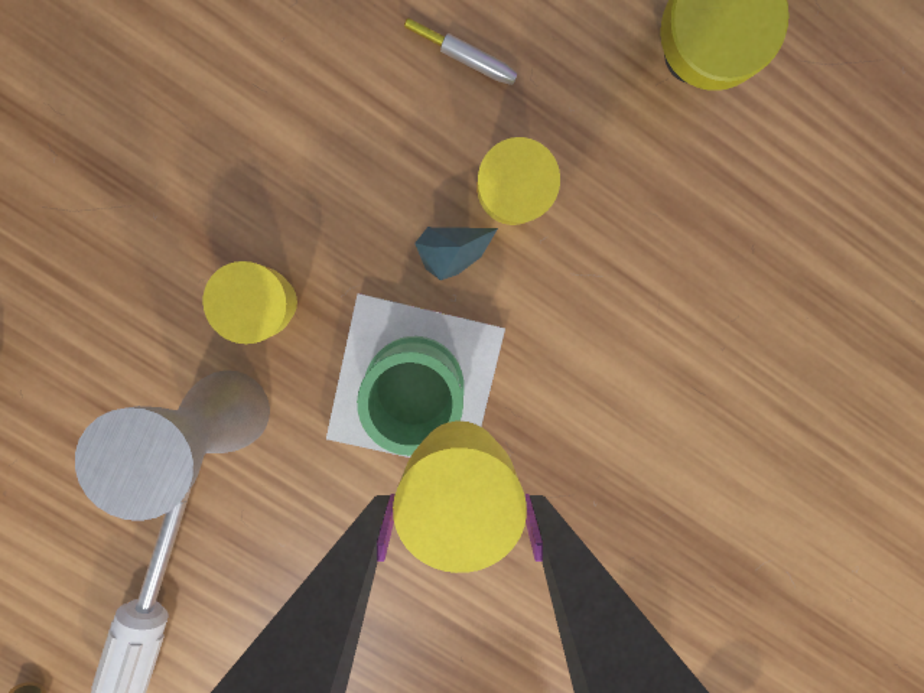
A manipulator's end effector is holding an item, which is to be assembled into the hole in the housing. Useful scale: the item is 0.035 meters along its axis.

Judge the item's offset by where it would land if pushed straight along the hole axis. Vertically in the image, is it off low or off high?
Low

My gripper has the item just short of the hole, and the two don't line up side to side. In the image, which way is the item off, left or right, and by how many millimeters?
Right, 16 mm

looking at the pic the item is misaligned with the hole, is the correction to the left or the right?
to the left

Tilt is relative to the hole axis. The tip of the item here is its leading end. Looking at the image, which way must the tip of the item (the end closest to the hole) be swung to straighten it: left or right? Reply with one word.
left

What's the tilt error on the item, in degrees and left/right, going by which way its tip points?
2.2° right

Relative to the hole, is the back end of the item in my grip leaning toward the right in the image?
No

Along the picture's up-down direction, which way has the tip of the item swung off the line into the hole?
Upward
